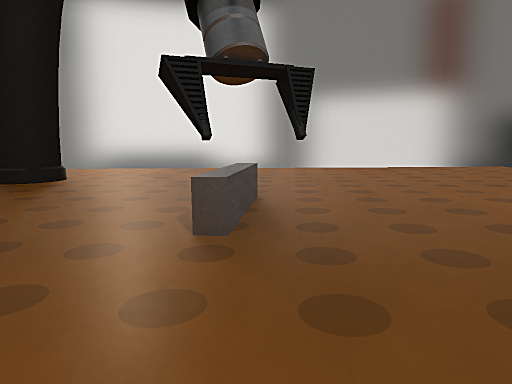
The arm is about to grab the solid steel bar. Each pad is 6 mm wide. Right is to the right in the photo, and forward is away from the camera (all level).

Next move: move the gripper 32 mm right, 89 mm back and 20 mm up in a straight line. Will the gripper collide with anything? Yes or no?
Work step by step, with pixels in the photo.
Path of the gripper's tip: (257, 137) to (309, 101)
Height above the table: 52 mm to 72 mm
Nothing is in the way.
Answer: No
